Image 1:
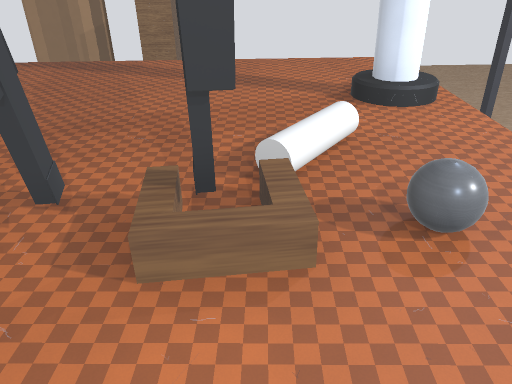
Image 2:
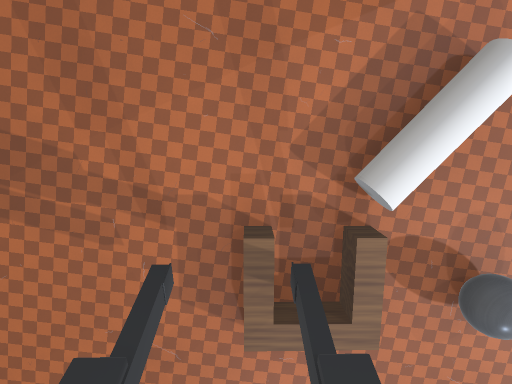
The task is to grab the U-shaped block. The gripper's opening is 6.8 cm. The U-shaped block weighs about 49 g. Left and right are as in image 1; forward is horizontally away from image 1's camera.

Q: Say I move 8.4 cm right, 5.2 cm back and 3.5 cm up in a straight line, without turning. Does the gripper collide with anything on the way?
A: No.
